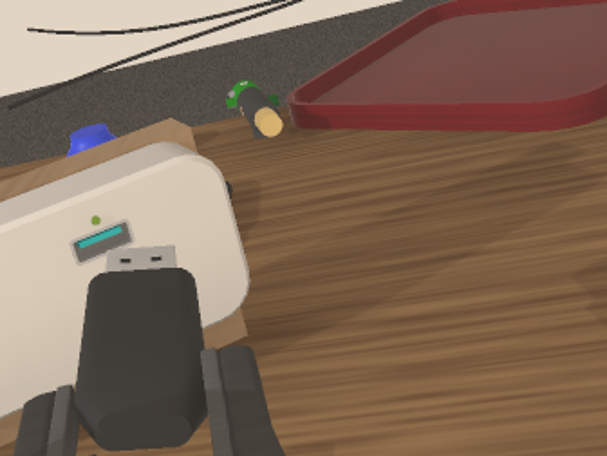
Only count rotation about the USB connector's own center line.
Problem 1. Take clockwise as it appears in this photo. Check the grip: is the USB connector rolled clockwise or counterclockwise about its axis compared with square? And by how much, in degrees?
clockwise, 11.8°

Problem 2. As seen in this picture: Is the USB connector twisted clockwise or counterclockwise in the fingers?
clockwise

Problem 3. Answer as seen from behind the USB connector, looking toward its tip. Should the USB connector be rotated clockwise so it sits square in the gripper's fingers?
no

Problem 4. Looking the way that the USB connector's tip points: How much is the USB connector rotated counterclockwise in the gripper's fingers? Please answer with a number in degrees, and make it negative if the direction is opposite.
-11.8
